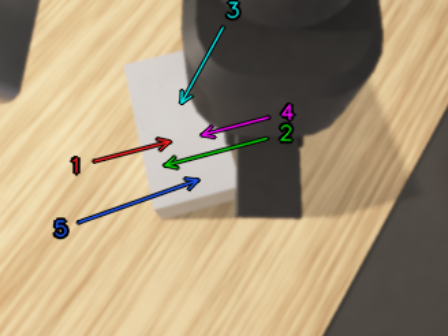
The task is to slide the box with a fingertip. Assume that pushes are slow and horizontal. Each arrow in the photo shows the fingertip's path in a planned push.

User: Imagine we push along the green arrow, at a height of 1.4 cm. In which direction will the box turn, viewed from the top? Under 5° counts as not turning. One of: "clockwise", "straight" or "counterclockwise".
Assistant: clockwise

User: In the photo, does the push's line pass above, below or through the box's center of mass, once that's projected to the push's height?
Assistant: Below it

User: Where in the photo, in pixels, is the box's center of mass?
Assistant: (181, 133)

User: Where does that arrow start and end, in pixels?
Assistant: From (266, 138) to (165, 165)
